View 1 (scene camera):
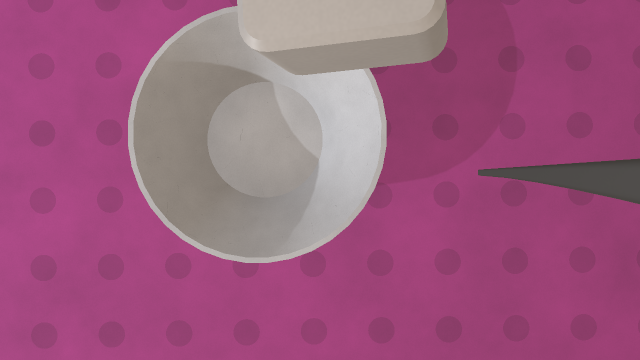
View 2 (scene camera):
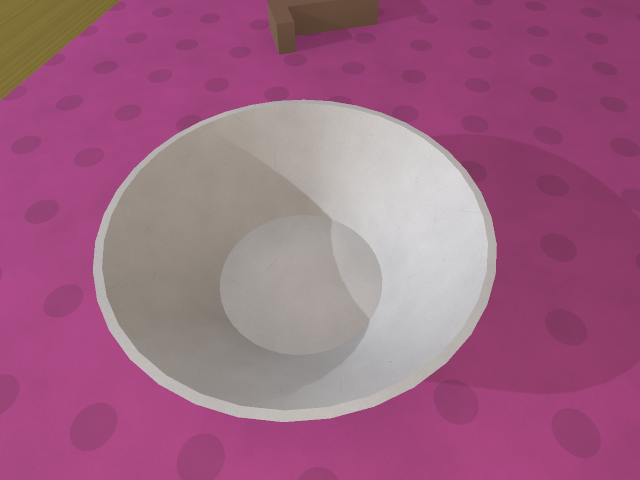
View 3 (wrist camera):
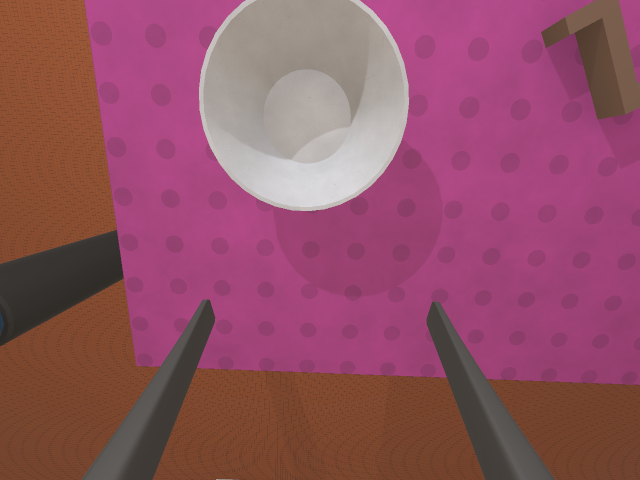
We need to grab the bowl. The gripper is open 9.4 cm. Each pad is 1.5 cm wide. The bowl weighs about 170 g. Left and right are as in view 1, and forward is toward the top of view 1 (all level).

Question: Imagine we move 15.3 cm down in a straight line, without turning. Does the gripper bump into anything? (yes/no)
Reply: no
